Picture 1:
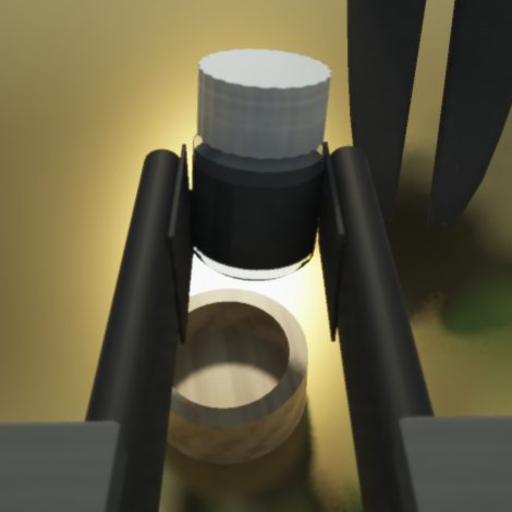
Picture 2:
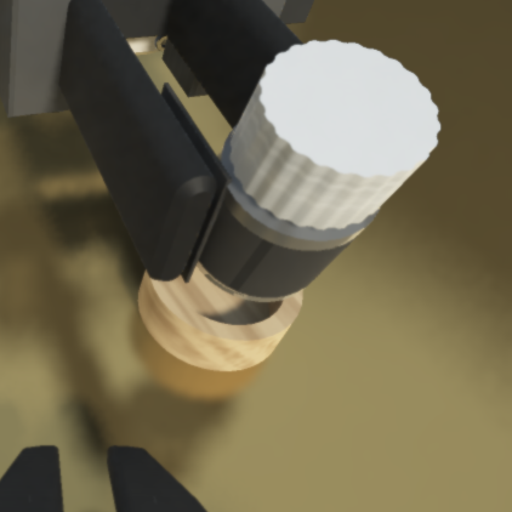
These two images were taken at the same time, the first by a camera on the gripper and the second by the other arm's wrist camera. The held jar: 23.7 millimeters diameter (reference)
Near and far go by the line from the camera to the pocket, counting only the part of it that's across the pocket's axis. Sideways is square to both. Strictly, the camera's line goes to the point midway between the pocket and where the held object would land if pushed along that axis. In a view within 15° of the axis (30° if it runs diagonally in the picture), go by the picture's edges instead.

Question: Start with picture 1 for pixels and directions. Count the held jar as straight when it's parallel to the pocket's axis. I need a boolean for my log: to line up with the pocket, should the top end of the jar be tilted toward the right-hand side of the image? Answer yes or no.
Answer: no
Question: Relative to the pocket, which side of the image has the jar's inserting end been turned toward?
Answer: Left
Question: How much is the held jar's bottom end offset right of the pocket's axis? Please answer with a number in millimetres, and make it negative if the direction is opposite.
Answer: 6
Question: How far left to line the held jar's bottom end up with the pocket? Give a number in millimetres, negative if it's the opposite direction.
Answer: 6
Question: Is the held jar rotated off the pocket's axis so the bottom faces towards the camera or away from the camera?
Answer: Towards
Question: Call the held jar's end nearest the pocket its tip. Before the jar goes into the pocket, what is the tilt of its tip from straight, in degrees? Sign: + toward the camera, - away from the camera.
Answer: +11°
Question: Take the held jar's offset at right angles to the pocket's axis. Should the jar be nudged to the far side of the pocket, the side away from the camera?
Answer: No
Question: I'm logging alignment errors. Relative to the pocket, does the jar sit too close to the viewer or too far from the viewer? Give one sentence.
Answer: It sits too far from the viewer.
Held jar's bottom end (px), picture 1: [251, 251]
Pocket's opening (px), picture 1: [225, 350]
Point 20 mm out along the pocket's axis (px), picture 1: [221, 277]
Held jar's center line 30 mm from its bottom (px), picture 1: [262, 102]
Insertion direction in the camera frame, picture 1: [0.02, 0.84, 0.55]
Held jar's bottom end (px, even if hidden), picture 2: [248, 246]
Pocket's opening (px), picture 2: [225, 276]
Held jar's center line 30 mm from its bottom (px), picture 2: [325, 137]
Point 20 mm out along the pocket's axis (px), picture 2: [257, 209]
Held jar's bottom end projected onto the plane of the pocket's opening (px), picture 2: [216, 308]
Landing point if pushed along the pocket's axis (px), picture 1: [253, 319]
